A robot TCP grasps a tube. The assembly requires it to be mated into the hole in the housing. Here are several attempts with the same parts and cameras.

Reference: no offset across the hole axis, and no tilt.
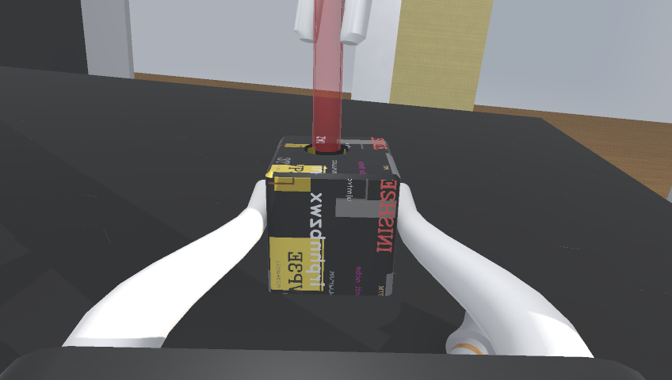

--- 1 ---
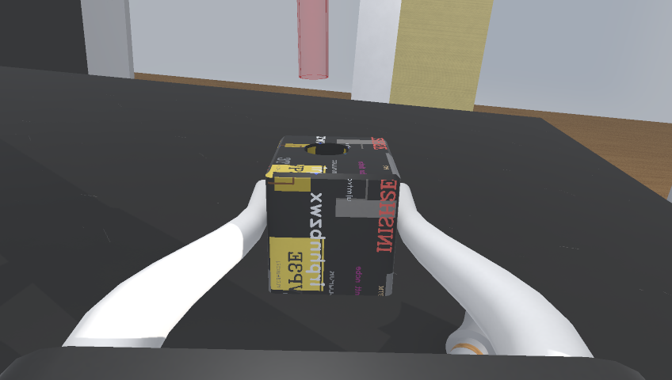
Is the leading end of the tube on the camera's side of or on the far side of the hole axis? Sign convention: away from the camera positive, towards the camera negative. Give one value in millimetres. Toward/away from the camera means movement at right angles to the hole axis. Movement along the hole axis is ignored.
-2.1
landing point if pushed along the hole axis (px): [313, 150]

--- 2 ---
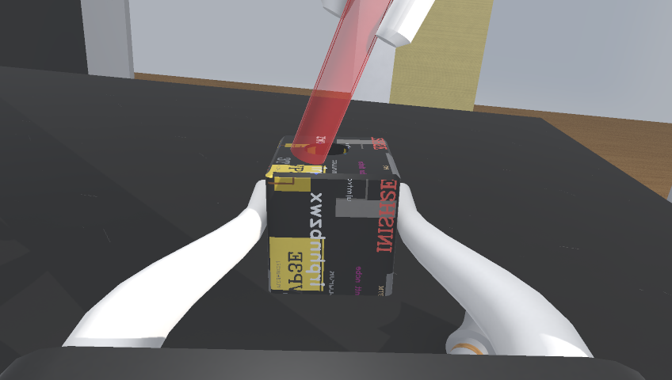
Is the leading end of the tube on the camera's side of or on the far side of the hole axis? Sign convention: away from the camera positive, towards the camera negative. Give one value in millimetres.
-32.4
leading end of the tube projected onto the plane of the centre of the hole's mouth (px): [307, 185]

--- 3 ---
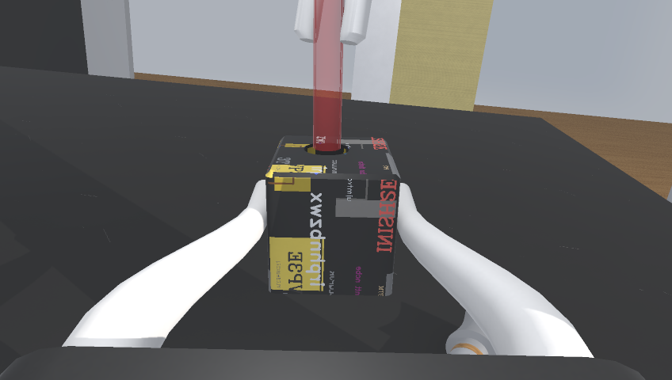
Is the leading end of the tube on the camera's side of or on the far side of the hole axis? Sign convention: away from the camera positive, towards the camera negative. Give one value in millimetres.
0.7
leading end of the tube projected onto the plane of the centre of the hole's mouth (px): [326, 148]

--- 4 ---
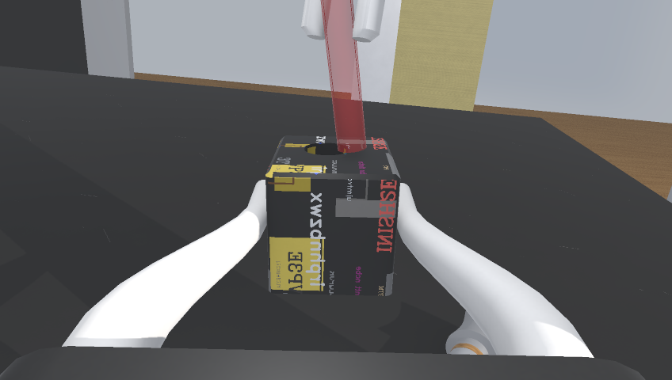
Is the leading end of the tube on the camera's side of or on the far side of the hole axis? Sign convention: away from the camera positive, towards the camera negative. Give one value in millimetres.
-4.8
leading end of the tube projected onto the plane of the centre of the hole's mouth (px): [351, 153]

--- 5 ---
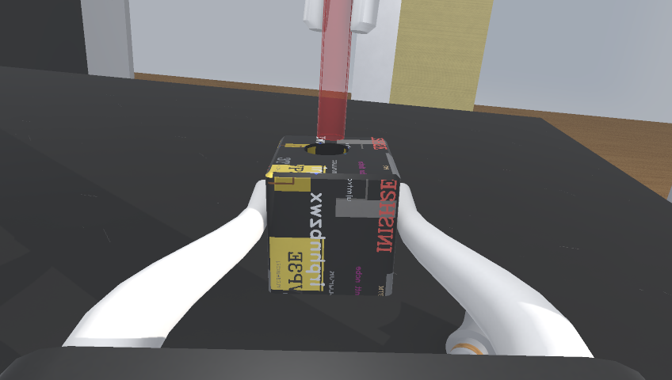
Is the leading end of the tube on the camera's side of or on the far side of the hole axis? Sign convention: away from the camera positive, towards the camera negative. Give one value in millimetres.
2.7
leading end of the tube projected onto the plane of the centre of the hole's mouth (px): [330, 146]

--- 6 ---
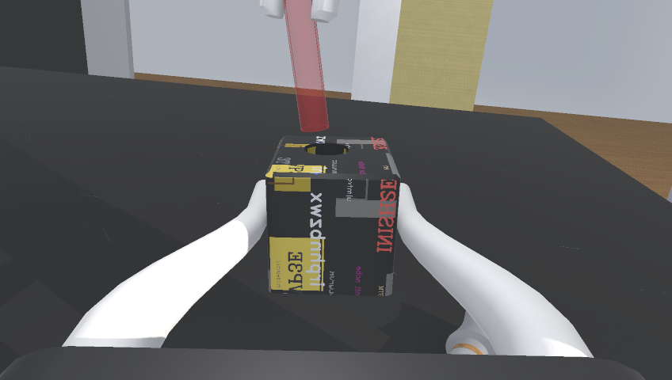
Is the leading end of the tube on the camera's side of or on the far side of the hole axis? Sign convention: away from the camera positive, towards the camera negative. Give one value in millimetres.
-0.3
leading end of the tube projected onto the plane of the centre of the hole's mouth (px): [314, 148]
